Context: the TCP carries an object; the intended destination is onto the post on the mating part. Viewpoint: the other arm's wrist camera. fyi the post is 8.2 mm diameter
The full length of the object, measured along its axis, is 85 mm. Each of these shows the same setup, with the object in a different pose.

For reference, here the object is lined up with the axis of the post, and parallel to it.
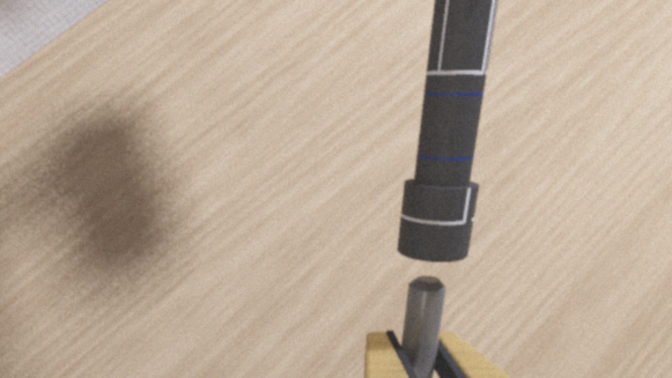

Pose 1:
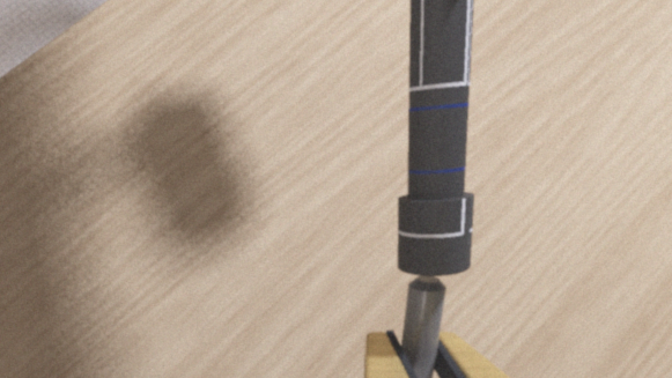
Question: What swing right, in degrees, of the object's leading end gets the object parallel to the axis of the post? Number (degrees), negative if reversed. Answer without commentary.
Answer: -5.6

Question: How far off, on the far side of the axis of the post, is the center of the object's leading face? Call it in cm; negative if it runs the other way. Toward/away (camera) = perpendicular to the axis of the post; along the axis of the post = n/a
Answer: -0.3

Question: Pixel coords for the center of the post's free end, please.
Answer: (428,278)

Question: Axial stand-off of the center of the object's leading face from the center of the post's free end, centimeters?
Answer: 0.4 cm

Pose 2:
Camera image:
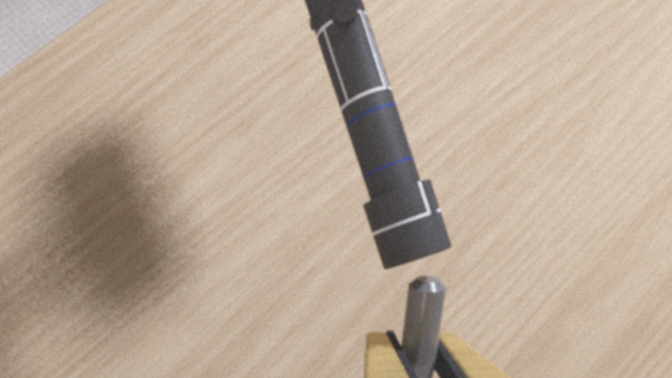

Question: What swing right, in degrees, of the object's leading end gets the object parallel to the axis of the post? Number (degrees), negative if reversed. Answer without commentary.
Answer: -24.4

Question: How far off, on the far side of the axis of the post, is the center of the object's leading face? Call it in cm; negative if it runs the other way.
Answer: -0.2

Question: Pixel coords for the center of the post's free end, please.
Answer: (428,278)

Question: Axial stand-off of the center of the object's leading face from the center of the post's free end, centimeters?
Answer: 0.5 cm

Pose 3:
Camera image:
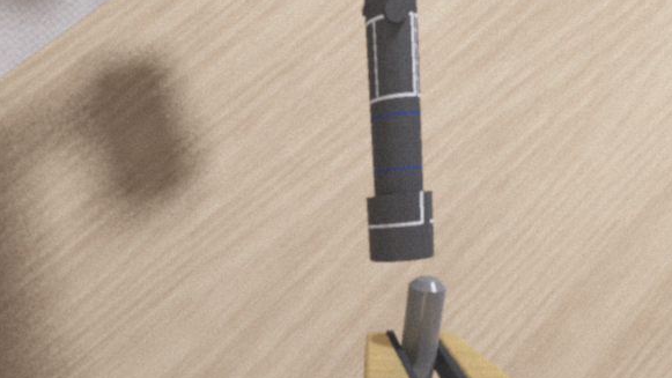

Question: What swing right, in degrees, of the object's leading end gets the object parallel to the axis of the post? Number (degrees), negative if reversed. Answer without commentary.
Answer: -8.9

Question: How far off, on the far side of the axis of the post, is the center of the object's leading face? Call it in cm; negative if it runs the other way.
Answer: 0.8

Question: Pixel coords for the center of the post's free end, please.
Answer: (428,278)

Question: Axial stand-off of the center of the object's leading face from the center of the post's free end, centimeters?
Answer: 0.2 cm

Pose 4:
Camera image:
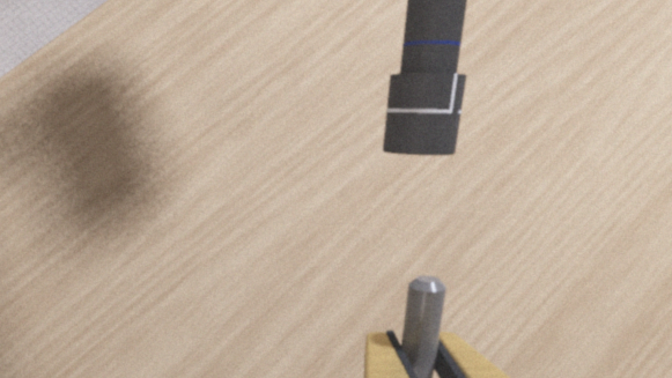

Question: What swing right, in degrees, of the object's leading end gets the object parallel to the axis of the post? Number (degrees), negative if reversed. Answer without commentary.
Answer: 0.4

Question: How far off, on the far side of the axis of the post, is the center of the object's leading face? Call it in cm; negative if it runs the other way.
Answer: 0.4

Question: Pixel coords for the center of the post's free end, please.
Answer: (428,278)

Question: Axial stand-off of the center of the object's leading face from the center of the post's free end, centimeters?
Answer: 2.6 cm

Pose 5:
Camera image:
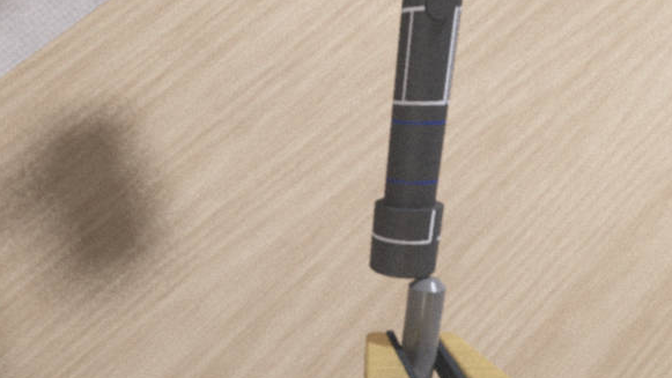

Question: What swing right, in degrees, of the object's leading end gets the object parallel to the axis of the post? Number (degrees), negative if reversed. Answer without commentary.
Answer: 0.0

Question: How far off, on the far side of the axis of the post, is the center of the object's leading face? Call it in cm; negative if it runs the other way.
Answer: 0.4

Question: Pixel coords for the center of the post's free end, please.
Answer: (428,278)

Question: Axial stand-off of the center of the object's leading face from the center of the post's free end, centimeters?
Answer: 0.1 cm

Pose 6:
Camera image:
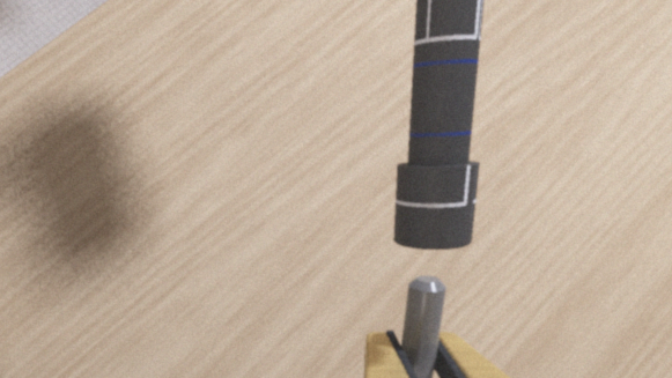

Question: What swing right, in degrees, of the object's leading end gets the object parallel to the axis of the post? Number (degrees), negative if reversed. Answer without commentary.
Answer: -3.3

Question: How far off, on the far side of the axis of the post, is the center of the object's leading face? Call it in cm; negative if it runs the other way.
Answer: -1.0

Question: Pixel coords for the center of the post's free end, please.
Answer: (428,278)

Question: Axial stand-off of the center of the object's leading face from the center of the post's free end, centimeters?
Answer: 1.1 cm

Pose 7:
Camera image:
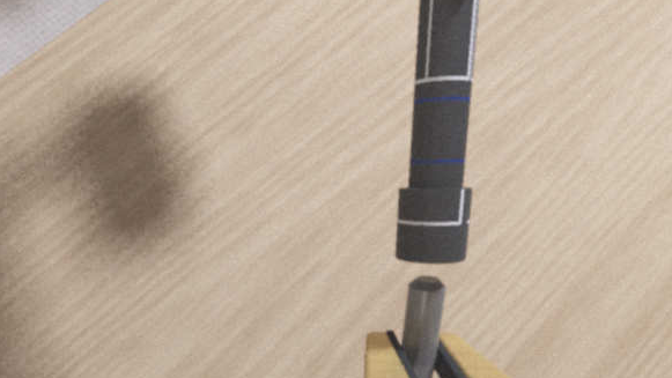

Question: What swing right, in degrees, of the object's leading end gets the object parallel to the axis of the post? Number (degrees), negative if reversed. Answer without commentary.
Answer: -3.2

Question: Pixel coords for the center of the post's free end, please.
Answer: (428,278)

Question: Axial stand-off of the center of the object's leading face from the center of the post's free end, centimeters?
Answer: 0.5 cm
